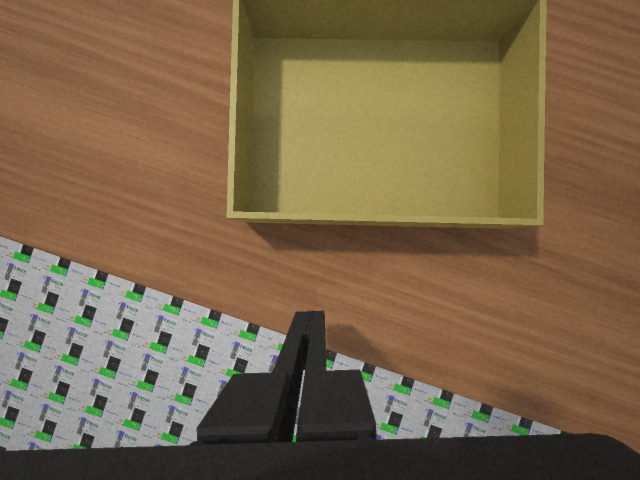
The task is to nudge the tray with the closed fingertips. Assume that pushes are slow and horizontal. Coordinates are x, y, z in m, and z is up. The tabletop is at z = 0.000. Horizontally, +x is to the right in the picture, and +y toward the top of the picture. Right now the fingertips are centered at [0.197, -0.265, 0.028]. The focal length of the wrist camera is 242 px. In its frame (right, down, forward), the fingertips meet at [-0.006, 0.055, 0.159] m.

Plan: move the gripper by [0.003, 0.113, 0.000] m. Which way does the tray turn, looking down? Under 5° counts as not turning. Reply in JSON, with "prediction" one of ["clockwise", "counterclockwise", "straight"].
{"prediction": "clockwise"}

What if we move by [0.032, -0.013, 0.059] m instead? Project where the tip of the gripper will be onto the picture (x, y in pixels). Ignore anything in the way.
[381, 405]

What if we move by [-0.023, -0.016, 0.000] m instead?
[275, 348]
